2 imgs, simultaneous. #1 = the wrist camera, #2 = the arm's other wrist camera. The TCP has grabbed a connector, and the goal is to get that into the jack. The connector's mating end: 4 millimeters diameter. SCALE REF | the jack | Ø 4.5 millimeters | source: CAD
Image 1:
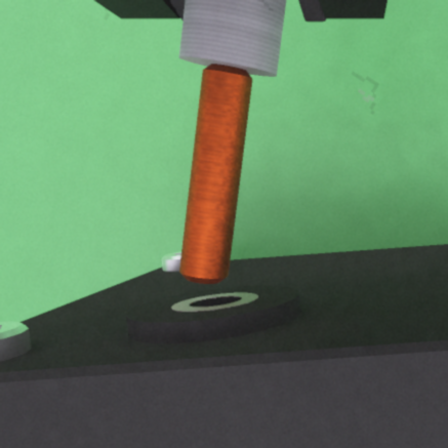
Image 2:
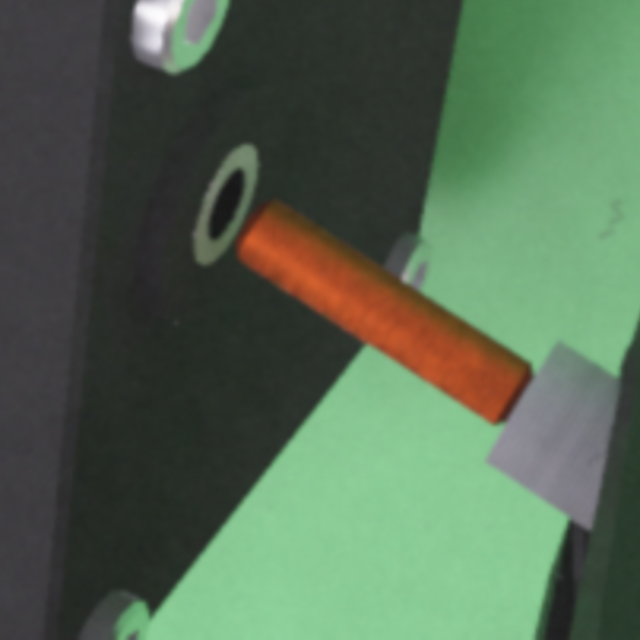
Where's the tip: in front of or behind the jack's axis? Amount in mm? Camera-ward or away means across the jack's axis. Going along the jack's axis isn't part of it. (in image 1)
1.2 mm in front
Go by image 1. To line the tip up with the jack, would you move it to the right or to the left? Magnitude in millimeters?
0.8 mm right
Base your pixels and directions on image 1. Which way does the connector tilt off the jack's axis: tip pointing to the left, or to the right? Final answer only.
Left
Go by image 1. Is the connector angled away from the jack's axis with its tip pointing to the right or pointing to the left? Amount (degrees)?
13° left
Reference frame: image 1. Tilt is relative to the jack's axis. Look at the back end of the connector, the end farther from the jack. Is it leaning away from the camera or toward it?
Toward it
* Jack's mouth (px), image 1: [215, 301]
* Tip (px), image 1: [203, 280]
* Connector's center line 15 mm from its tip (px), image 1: [224, 103]
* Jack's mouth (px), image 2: [226, 204]
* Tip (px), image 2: [249, 224]
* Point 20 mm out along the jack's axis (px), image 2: [547, 334]
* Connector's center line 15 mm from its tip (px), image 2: [475, 370]
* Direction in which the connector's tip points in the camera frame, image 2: [-0.84, -0.50, 0.21]
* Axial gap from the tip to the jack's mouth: 2.2 mm
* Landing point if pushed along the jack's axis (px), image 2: [215, 210]
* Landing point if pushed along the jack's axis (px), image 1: [206, 305]
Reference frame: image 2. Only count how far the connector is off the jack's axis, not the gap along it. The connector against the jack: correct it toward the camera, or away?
away
